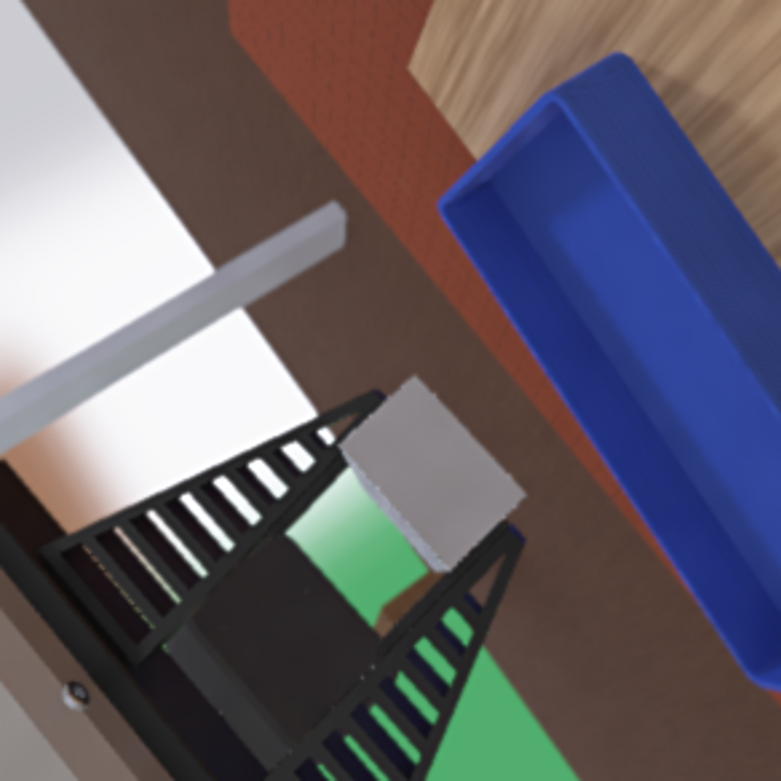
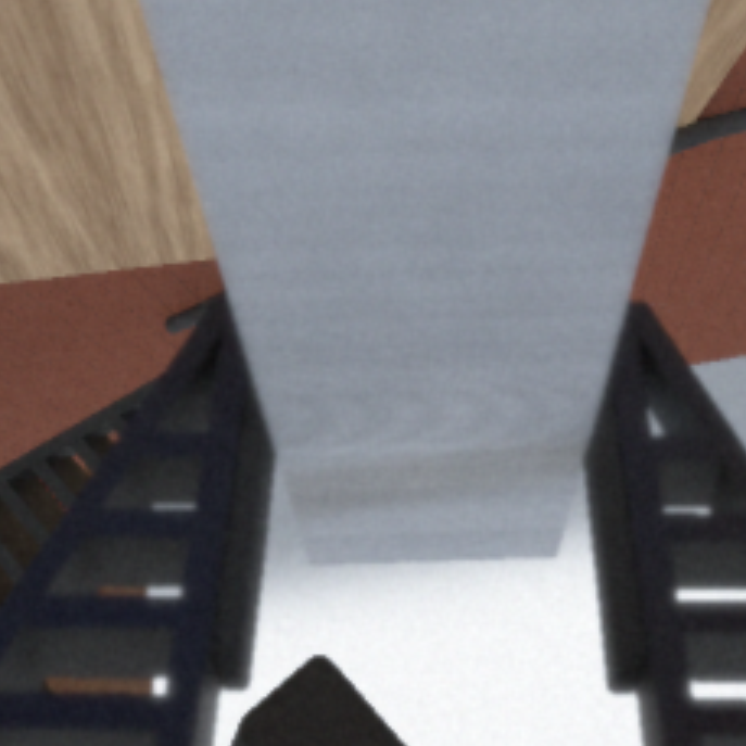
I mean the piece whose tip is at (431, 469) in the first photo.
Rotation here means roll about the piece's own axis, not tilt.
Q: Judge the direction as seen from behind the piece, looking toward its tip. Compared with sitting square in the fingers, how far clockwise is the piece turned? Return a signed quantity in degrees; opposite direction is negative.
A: -2
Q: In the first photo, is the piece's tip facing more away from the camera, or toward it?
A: Toward
